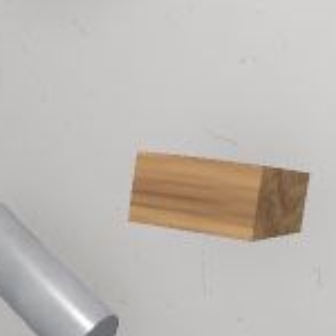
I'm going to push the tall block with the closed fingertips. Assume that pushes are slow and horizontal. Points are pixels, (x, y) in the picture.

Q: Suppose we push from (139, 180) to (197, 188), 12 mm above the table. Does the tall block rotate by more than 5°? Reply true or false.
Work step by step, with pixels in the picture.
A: In the picture, it goes mostly right.
The center of mass is at (224, 194). Projected to the push's height, it's at (241, 194).
The push's line passes through the center of mass.
Pushing right, through the center of mass, slides it with almost no turn.
Answer: false
